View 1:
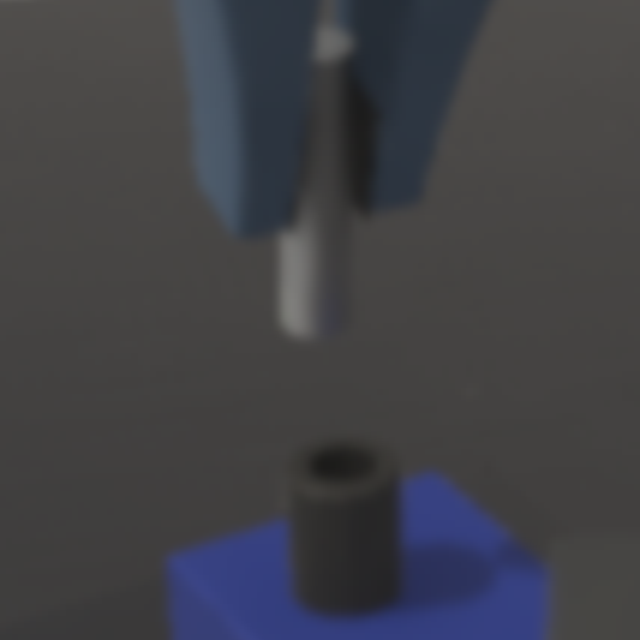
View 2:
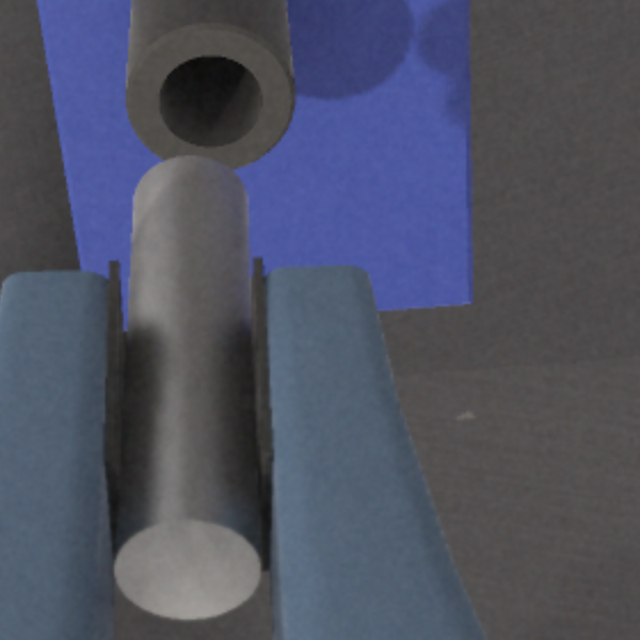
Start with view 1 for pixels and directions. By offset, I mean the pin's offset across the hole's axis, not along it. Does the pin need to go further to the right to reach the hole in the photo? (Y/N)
Y

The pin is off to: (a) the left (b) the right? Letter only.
a

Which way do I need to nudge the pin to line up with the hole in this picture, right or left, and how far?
Right, 2.2 mm

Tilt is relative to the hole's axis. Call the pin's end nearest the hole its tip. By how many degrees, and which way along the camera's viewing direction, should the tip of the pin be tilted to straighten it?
4.1° toward the camera

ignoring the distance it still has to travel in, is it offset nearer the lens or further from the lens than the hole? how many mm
further from the lens, 1.3 mm

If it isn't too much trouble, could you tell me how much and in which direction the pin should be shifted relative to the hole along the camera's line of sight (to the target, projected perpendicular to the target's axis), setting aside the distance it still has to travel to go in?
1.3 mm toward the camera

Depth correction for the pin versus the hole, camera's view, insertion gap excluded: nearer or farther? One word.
nearer
